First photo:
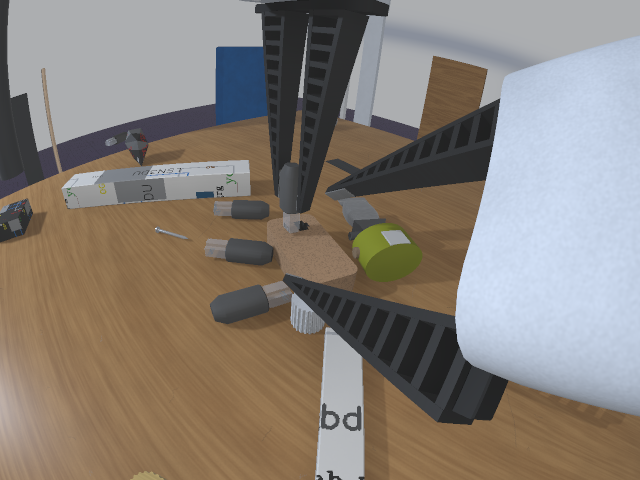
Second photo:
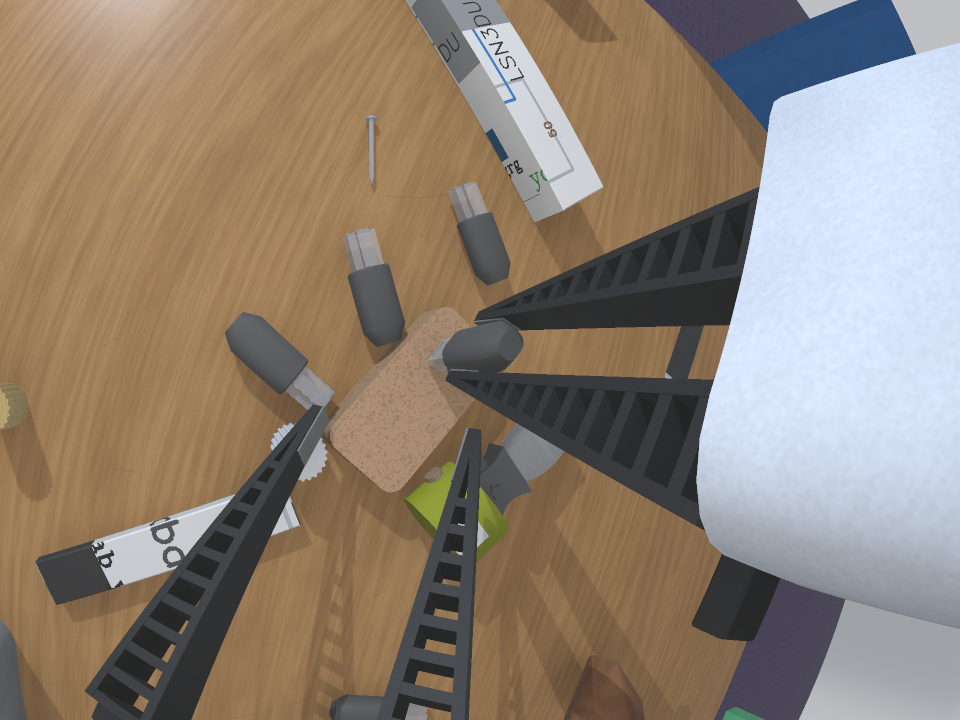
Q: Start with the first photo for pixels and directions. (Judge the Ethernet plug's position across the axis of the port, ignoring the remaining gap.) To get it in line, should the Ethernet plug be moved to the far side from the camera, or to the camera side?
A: To the far side from the camera, 7.3 mm.

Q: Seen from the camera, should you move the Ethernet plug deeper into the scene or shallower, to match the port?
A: Deeper

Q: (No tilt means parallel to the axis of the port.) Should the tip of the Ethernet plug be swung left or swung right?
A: It should be swung left.

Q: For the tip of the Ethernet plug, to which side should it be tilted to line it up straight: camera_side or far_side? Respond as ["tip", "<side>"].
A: ["tip", "far_side"]

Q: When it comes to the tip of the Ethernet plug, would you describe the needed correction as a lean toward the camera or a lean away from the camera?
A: Away

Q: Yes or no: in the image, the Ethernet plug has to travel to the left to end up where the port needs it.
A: No

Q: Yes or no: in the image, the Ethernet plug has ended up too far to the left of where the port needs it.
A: Yes
